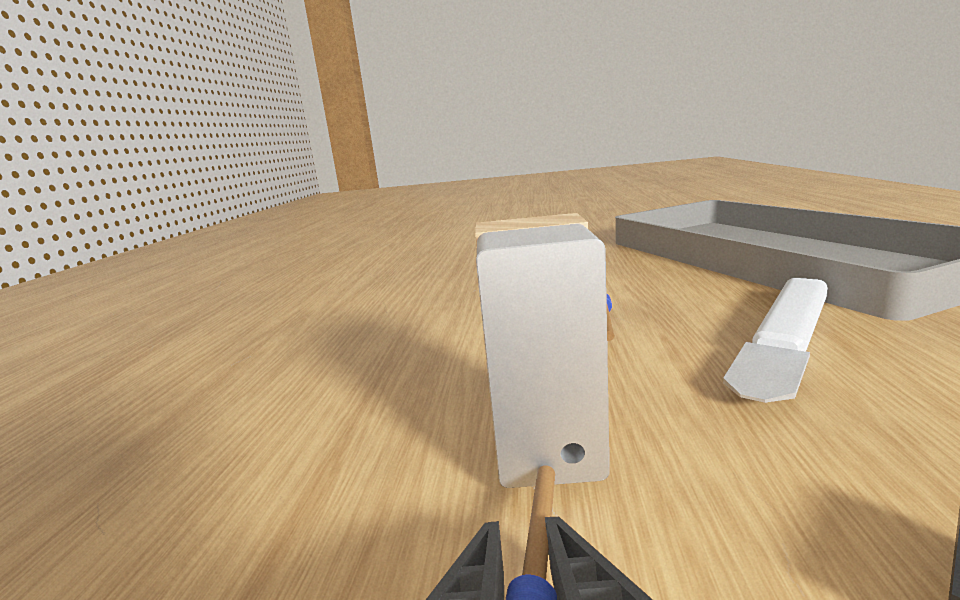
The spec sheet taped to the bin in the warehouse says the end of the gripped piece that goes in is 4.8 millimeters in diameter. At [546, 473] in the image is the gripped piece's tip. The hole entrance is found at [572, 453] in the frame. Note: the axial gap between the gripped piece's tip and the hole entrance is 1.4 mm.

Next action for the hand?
Tilt the gripped piece's back end 10 degrees right and 7 degrees away from the camera, pivoting on its tip. Shift the gripped piece 0.81 cm right and 0.34 cm towards the camera. Then guide it straight in.
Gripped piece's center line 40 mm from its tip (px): [532, 594]
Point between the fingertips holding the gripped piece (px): [524, 545]
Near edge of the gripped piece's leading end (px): [544, 465]
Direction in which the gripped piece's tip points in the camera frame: [0.20, -0.24, 0.95]
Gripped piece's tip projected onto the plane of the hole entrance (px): [545, 470]
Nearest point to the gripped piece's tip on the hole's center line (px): [573, 456]
